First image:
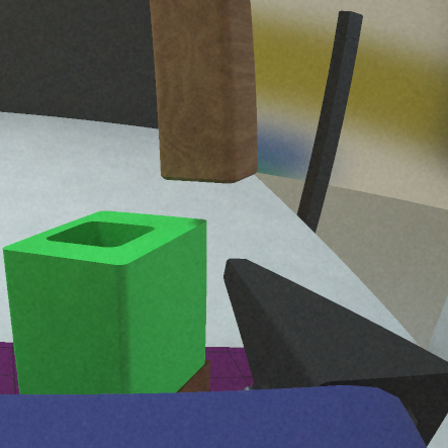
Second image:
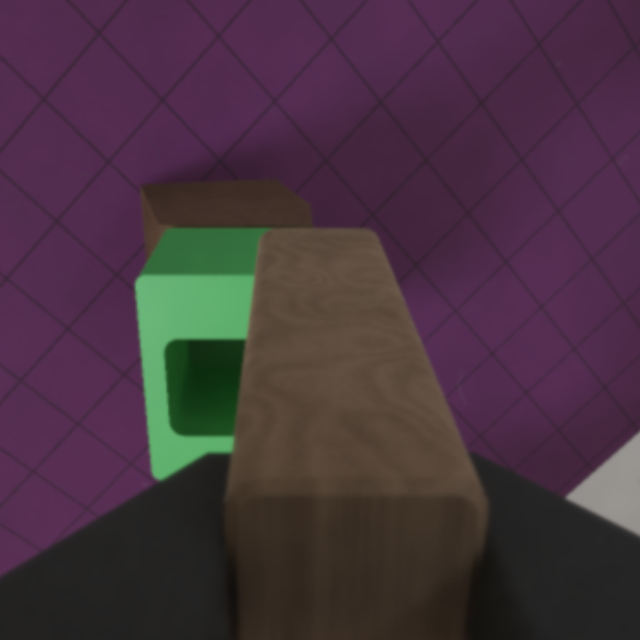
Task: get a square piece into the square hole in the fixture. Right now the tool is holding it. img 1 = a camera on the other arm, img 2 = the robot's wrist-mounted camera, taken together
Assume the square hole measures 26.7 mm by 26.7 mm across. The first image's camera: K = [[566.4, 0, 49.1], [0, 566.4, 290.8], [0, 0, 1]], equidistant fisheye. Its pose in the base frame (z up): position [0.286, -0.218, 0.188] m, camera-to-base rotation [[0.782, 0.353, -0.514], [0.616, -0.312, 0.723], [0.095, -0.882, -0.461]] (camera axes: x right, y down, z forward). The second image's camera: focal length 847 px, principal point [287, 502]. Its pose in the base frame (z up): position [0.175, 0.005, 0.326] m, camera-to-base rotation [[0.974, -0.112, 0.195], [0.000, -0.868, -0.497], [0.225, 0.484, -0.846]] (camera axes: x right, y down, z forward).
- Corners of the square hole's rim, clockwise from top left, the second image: [162, 338], [270, 338], [271, 436], [170, 436]

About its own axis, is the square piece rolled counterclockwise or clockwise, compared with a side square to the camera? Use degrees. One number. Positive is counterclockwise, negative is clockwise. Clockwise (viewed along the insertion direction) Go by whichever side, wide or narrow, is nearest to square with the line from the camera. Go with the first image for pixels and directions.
-23
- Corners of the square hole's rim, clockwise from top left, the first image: [40, 239], [90, 220], [159, 227], [115, 248]
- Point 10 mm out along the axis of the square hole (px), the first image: [99, 201]
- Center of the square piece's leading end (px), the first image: [210, 176]

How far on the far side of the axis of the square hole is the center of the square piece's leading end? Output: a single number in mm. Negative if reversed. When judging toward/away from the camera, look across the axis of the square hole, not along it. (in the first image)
15

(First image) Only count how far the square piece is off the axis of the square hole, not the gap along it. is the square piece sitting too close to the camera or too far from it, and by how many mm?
too far from the camera, 15 mm

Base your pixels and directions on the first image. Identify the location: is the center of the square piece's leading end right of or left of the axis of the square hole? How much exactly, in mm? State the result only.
Right, 35 mm

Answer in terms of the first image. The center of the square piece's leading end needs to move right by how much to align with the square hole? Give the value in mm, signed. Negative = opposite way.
-35
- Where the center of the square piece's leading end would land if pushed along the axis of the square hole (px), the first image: [211, 219]
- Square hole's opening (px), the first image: [101, 233]
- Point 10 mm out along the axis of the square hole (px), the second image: [216, 404]
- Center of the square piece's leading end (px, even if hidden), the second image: [318, 287]
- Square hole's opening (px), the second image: [218, 389]

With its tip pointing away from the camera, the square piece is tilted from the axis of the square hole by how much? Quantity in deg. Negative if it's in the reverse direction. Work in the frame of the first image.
0
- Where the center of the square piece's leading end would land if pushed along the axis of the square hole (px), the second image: [316, 271]
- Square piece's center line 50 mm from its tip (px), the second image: [327, 369]
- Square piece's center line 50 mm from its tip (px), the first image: [202, 22]

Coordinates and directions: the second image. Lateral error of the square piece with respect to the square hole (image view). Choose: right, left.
Right
